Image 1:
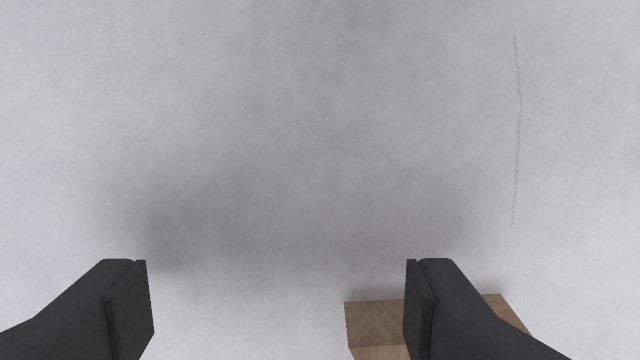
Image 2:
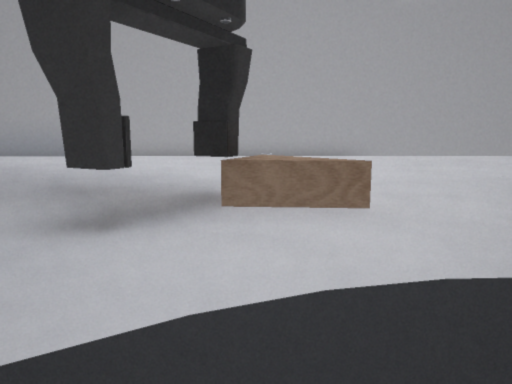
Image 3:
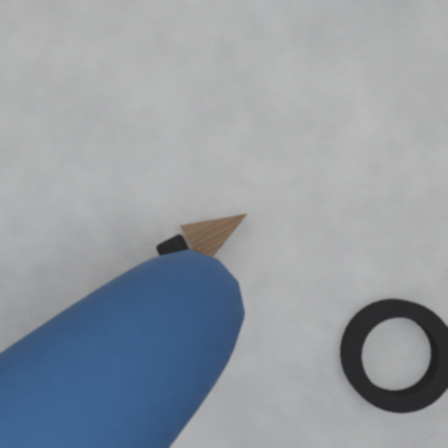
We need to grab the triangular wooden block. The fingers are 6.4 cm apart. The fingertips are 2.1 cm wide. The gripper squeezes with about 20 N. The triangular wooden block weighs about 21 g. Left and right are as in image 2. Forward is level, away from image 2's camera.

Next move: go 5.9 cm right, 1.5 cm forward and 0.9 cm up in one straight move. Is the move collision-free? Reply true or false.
true
